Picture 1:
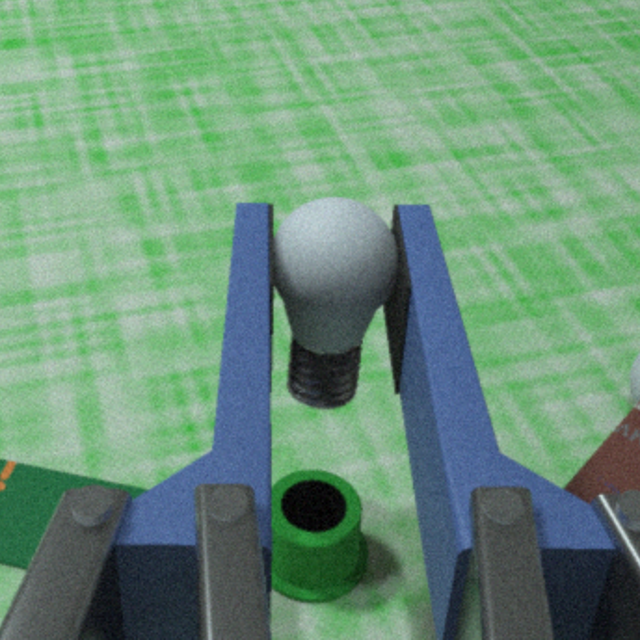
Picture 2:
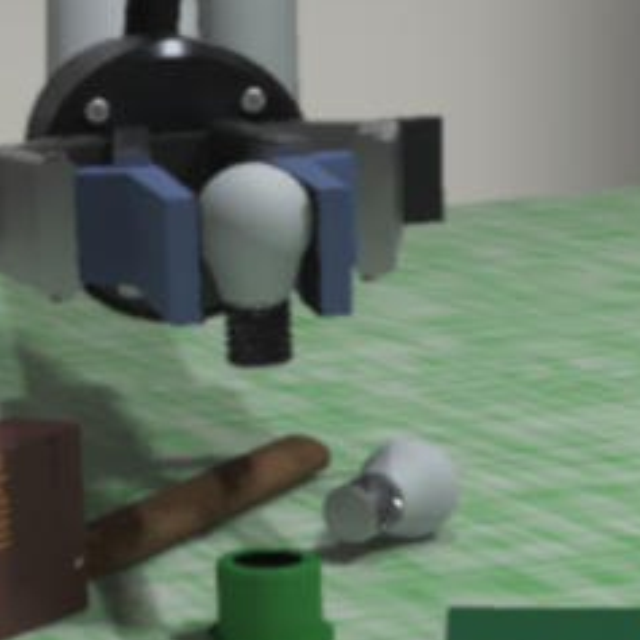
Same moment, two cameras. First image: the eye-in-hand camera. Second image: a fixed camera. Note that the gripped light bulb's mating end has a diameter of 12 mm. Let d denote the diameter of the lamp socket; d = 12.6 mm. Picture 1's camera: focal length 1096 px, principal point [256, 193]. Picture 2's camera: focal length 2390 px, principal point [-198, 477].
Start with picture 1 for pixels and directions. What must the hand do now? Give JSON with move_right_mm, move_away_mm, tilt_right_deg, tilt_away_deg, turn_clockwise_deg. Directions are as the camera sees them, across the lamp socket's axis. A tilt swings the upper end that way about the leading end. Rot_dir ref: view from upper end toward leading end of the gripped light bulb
{"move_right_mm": -0.1, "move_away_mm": 4.5, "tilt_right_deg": -2, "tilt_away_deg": -7, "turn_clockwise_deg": 0}
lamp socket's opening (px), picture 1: [313, 505]
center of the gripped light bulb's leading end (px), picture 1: [321, 389]
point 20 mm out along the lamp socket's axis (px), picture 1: [318, 431]
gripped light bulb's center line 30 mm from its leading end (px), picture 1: [336, 233]
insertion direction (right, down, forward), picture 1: [-0.01, 0.82, 0.57]
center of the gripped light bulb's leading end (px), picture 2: [259, 360]
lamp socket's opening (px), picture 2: [268, 559]
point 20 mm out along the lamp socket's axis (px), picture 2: [264, 448]
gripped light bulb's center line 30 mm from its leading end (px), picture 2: [251, 193]
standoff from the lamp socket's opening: 34.9 mm
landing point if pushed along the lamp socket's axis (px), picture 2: [266, 552]
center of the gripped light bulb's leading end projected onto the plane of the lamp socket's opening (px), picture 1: [313, 524]
